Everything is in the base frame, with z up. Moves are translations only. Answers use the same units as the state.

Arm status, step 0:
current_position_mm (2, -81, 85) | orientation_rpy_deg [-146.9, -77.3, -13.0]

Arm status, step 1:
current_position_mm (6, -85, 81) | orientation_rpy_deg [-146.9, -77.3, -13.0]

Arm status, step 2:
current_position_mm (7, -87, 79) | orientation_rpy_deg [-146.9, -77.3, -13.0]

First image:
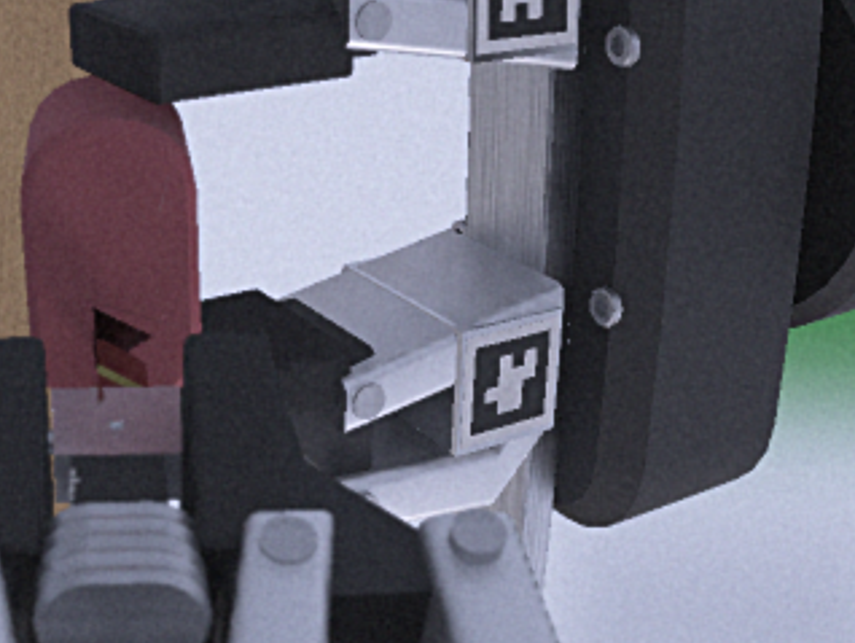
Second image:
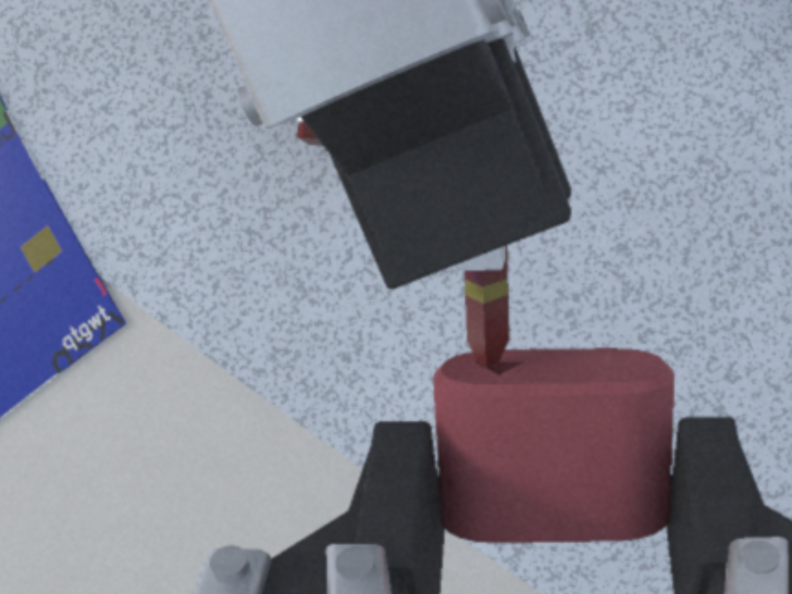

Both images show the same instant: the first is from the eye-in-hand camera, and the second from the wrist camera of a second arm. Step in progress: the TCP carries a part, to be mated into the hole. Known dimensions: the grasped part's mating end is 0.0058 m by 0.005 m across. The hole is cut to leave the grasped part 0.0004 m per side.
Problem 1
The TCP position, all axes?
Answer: (7, -87, 79)
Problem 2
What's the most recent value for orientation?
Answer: [-146.9, -77.3, -13.0]
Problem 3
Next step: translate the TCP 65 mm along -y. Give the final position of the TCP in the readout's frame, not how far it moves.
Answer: (7, -152, 79)
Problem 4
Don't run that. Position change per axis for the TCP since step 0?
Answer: (5, -6, -6)
